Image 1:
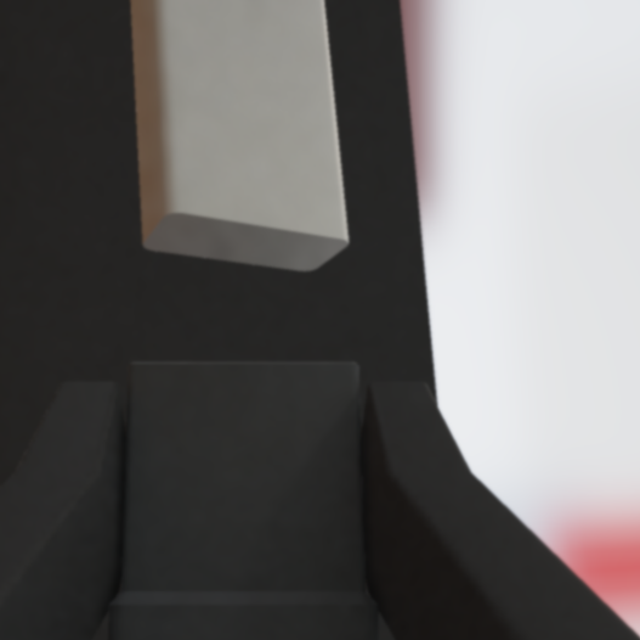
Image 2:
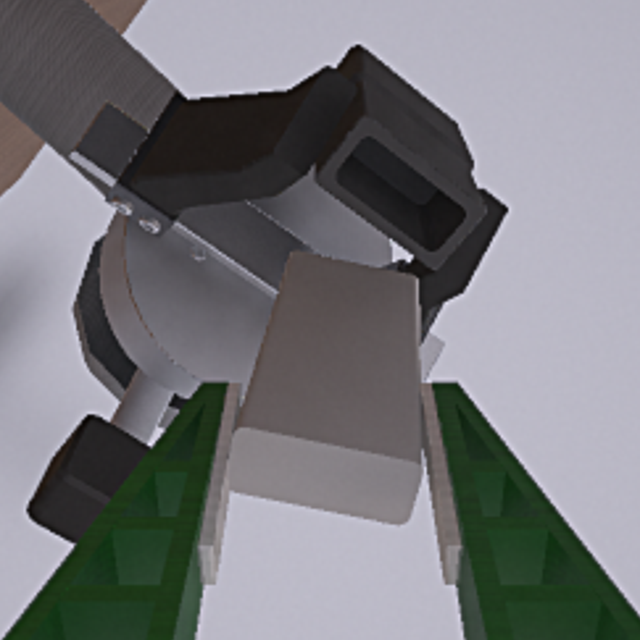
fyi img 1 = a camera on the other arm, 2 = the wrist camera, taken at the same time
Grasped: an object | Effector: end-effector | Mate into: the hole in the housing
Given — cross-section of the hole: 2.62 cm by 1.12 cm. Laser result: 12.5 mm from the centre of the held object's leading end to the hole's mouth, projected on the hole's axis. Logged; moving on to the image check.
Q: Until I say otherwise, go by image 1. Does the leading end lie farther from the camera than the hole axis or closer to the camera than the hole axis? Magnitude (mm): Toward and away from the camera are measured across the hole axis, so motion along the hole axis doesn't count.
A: closer, 17 mm
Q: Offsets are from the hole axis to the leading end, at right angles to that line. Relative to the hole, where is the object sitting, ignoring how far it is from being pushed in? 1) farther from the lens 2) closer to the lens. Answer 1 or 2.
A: 2
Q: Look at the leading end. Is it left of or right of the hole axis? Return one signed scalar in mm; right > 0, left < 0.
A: 1
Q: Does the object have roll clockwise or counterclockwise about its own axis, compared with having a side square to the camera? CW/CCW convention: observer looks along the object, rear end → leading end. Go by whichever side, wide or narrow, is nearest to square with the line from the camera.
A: counterclockwise
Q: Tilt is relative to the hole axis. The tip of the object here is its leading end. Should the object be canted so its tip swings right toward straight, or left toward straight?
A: Left
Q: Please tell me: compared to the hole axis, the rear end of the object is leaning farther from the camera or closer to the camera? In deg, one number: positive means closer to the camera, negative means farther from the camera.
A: 1
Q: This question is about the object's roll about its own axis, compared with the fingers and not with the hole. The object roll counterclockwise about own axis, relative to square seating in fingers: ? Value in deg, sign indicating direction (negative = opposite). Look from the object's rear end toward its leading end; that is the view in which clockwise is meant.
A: -11
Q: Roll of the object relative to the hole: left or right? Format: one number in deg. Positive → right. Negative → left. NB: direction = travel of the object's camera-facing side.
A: 26
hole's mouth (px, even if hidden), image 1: (243, 378)
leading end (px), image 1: (247, 244)
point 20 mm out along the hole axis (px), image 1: (243, 250)
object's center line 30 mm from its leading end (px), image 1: (231, 35)
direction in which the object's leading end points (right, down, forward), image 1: [0.07, 0.98, -0.18]
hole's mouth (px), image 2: (401, 196)
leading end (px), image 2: (350, 287)
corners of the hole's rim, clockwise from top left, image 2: (366, 132), (470, 213), (433, 255), (330, 178)
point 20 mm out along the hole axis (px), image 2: (408, 231)
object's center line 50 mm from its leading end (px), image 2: (332, 411)
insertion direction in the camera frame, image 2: [0.00, -0.52, 0.86]
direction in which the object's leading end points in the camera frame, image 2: [0.07, -0.49, 0.87]
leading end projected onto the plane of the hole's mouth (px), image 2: (349, 263)
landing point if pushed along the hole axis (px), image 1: (247, 338)
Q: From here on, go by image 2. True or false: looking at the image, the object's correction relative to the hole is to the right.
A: True
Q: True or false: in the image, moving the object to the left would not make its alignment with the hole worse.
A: False
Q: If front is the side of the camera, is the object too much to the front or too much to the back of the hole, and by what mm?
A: Too much to the back, 13 mm.
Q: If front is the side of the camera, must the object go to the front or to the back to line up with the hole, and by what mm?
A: To the front, 13 mm.
